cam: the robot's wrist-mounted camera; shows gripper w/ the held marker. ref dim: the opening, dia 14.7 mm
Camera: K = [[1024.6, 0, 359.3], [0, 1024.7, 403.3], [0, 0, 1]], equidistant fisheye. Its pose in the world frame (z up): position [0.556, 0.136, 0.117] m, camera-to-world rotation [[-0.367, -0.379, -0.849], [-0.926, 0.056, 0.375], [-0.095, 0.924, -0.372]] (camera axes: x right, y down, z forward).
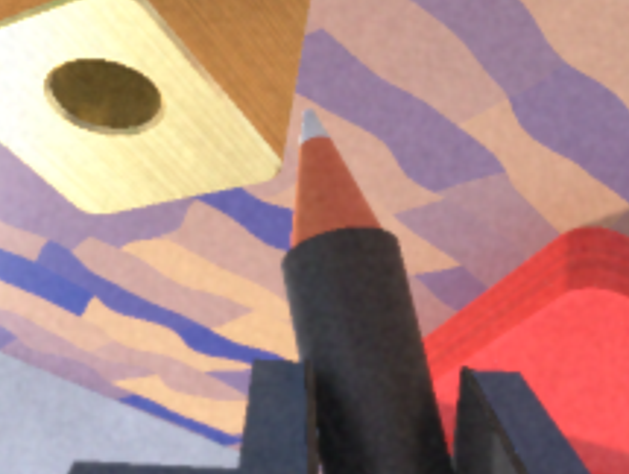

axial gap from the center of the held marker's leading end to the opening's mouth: 0.4 mm
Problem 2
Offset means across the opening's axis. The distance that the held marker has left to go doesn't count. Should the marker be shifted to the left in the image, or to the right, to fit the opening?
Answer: It should be shifted to the left.
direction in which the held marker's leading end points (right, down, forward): [-0.20, -0.94, 0.29]
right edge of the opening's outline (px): x=159, y=109
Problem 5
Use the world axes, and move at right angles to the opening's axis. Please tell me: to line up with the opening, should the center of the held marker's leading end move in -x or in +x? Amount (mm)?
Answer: 9.9 mm +x
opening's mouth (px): x=104, y=98
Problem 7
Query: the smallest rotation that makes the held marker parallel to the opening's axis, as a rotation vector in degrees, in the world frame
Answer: [-14, 11, 0]
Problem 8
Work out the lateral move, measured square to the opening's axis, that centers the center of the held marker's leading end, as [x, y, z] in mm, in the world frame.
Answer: [9.9, 24.3, 0.0]
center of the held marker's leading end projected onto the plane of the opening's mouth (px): x=309, y=109
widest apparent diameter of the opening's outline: 113 px
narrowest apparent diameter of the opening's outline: 67 px
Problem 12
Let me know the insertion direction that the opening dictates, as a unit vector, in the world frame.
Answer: [0.00, 0.00, -1.00]
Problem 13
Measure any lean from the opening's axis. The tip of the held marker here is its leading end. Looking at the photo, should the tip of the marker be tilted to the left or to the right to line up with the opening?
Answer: To the right.
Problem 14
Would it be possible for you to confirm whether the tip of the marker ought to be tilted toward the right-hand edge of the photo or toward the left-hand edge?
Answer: It ought to be tilted toward the right-hand edge.
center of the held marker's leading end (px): x=308, y=111
